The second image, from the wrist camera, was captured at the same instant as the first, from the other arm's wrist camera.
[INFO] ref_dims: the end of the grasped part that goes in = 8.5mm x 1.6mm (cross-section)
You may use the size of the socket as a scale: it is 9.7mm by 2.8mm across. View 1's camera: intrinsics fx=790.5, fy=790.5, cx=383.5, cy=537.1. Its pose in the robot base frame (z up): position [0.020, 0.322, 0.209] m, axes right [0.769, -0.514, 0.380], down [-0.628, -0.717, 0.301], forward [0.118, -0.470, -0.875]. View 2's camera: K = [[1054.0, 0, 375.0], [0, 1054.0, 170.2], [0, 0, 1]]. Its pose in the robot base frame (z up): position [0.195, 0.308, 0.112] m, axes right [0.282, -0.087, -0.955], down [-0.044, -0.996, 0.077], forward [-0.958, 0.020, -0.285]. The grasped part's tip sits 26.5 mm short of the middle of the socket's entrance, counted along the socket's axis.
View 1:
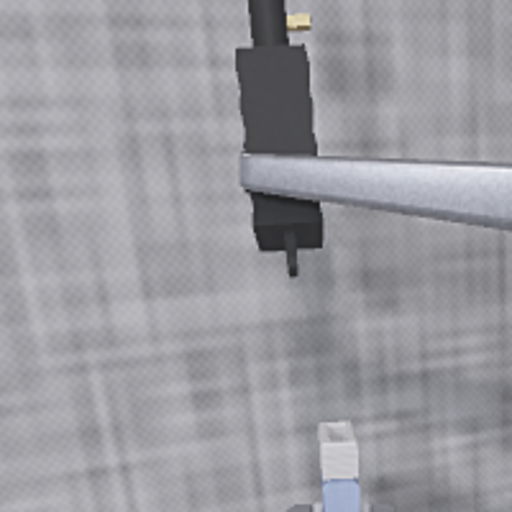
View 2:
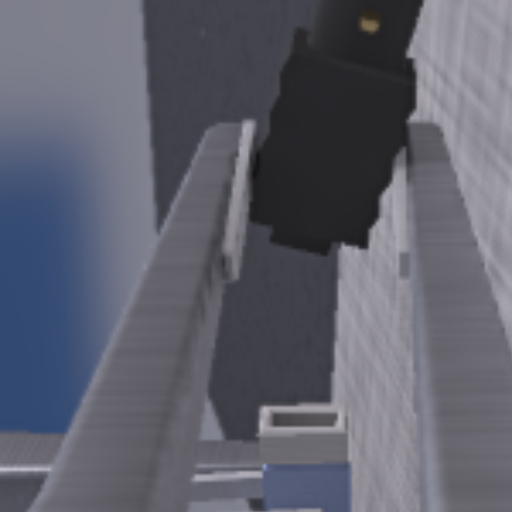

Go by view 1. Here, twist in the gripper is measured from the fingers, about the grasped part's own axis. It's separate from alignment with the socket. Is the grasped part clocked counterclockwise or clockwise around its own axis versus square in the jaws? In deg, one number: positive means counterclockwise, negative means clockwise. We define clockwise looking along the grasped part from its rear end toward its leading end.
0

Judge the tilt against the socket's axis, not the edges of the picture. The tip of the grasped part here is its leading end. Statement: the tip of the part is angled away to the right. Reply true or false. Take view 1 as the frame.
true

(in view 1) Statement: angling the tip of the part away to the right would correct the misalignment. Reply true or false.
false

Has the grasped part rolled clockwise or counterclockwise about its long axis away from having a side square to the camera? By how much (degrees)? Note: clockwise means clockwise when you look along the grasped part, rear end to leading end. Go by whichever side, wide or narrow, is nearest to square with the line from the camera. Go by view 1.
0°

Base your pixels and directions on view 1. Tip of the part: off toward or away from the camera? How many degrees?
Toward, 17°

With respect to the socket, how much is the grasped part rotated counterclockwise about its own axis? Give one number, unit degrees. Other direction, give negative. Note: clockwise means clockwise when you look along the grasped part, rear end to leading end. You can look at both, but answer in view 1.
0
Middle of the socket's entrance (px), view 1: [337, 431]
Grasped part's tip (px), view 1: [293, 272]
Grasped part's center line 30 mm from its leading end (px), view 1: [273, 69]
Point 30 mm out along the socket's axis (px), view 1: [328, 247]
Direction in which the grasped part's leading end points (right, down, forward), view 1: [0.09, 0.99, 0.14]
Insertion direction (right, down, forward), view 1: [0.02, 0.91, 0.42]
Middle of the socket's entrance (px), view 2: [304, 417]
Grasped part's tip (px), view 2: [298, 246]
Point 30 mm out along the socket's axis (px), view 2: [293, 248]
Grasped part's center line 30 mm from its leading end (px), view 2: [355, 54]
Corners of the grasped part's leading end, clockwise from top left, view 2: [270, 237], [326, 250], [326, 256], [270, 243]
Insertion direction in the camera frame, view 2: [0.01, 0.87, 0.49]
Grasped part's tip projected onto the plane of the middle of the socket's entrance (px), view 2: [306, 391]
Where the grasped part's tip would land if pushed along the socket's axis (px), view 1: [303, 433]
